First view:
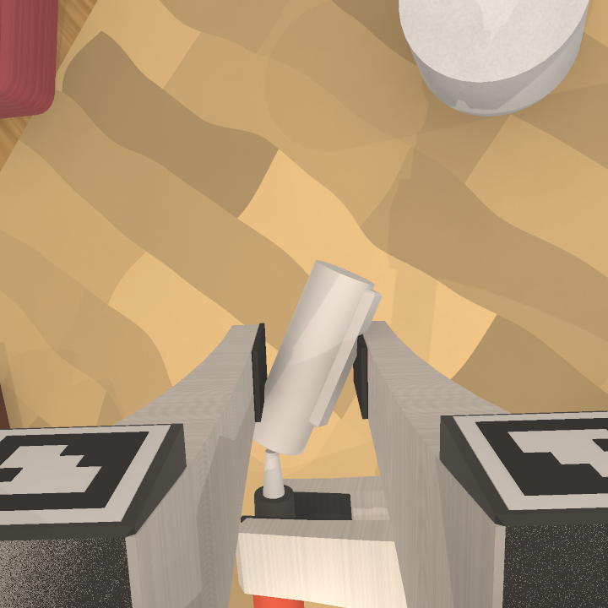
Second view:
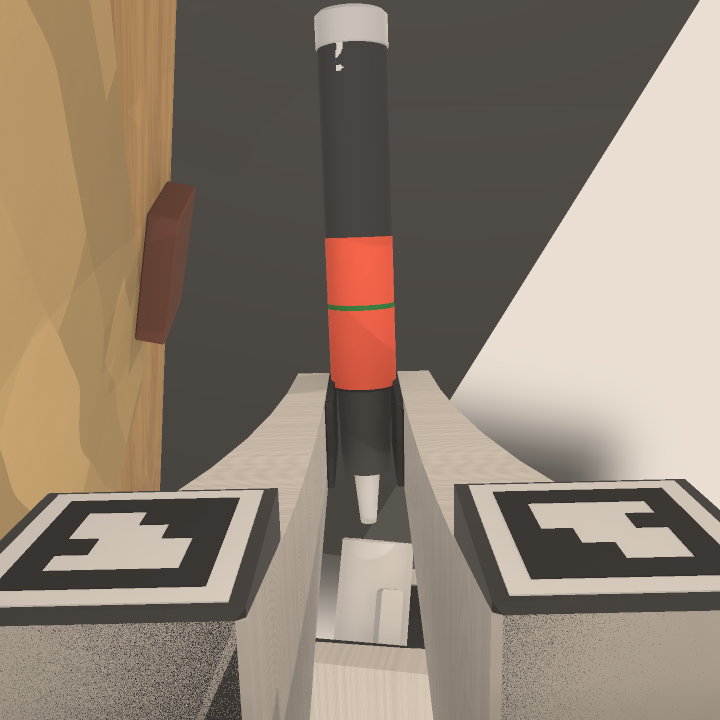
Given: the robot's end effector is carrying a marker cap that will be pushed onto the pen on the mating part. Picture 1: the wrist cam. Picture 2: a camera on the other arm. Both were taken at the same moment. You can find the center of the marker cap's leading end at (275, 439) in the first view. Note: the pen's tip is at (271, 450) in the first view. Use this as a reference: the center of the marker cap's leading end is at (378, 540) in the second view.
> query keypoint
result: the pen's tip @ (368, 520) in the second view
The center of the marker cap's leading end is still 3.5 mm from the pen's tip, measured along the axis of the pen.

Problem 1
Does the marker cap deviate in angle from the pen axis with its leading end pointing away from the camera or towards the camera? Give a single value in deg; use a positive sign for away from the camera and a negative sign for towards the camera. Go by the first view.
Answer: 0
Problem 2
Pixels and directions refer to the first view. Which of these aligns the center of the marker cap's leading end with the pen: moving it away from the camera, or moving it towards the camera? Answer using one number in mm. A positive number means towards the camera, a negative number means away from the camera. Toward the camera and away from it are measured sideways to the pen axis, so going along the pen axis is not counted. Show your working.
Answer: The first view: leading end at (275, 439), pen at (271, 450)
The second view: leading end at (378, 540), pen at (368, 520)
Let g be the gap along the axis, d the offset away from the first view's camera, and s the offset to the right in the first view
s ≈ 0.8 mm
In the first view it looks 2.3 mm out along the axis: 0.91 g + 0.42 d = 2.3
In the second view it looks 1.7 mm across the axis (right is positive): -0.96 d - 0.28 s = 1.7
Solving: g = 3.5 mm, d = -2.0 mm
So: -2.0
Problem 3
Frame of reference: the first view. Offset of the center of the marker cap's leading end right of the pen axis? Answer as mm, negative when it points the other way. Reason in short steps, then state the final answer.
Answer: Leading end at (275, 439), pen at (271, 450)
Gap along the axis ≈ 3.5 mm
Pushed straight on, it lands at (275, 454)
Its miss has a component of 3.8 px right
Scale that way ≈ 4.49 px/mm
Offset = 3.8 / 4.49 = 0.8 mm
So: 0.8
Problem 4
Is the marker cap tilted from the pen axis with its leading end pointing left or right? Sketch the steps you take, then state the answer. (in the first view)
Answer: Leading end at (275, 439)
30 mm back along its center line: (327, 315)
If it were straight, that would be at (269, 306)
The difference has a component of 57.4 px right
At about 4.71 px/mm, that's 57.4 / 4.71 = 12.2 mm
Its back end leans asin(12.2 / 30) = 24° that way, so its leading end points left
So: left
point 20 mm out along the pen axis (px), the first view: (268, 365)
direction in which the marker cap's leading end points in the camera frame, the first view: [-0.38, 0.91, 0.16]
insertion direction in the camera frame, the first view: [0.03, 0.98, 0.21]
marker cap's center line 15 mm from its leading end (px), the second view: (371, 624)
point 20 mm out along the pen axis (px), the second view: (372, 617)
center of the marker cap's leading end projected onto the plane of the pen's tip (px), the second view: (377, 523)
